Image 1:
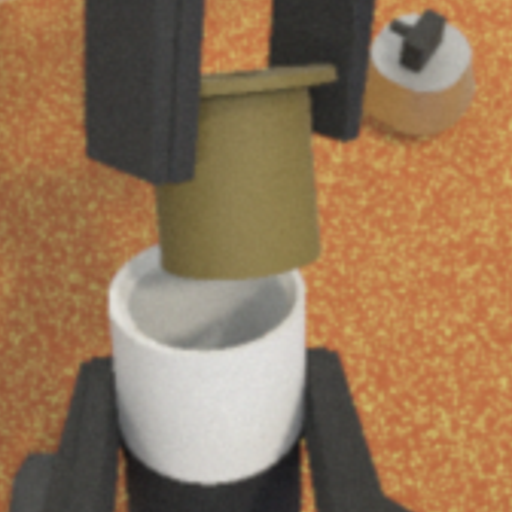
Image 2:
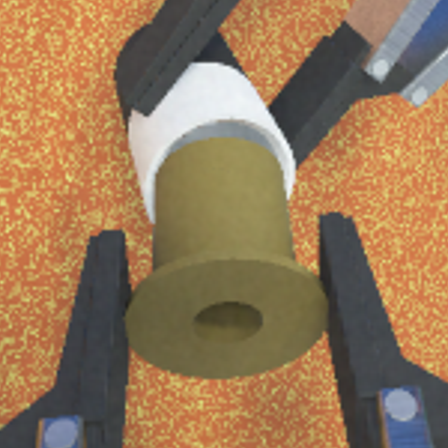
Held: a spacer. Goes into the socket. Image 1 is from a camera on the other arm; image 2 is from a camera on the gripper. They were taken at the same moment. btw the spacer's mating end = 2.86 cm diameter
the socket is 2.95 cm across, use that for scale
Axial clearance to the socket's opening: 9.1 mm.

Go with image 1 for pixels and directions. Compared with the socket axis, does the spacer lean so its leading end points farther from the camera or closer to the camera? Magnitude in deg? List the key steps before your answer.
If it were straight, the spacer would be seen about 56° from end-on
It's seen about 75° from end-on
Its rear end leans 75 - 56 = 19° farther from the camera, so its leading end points closer to the camera
Final answer: closer, 19°
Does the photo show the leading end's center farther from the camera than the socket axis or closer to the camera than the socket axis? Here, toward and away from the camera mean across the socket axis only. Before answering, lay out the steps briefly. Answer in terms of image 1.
Image 1: leading end at [240, 256], socket at [207, 289]
Image 2: leading end at [219, 182], socket at [221, 183]
Let g be the gap along the axis, d the offset away from image 1's camera, and s the offset to the right in image 1
s ≈ 6.3 mm
In image 1 it looks 5.3 mm out along the axis: 0.8 g + 0.59 d - 0.01 s = 5.3
In image 2 it looks -0.2 mm across the axis (right is positive): -0.87 d - 0.5 s = -0.2
Solving: g = 9.2 mm, d = -3.4 mm
Final answer: closer
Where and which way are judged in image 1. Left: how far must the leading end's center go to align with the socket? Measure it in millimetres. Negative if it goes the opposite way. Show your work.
Leading end at [240, 256], socket at [207, 289]
Gap along the axis ≈ 9.1 mm
Pushed straight in, it lands at [241, 299]
Its miss has a component of 34.2 px right
Scale that way ≈ 5.46 px/mm
Offset = 34.2 / 5.46 = 6.3 mm
Final answer: 6.3
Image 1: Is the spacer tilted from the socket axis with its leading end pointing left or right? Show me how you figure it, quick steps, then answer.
Leading end at [240, 256]
30 mm back along its center line: [226, 88]
If it were straight, that would be at [237, 102]
The difference has a component of 9.7 px left
At about 5.85 px/mm, that's 9.7 / 5.85 = 1.7 mm
Its rear end leans asin(1.7 / 30) = 3° that way, so its leading end points right
Final answer: right
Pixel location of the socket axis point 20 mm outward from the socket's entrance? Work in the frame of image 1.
[203, 194]
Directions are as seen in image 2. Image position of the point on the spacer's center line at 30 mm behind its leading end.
[226, 311]
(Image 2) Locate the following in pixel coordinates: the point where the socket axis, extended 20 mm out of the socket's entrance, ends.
[243, 237]
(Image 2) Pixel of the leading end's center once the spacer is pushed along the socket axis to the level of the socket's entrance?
[210, 160]
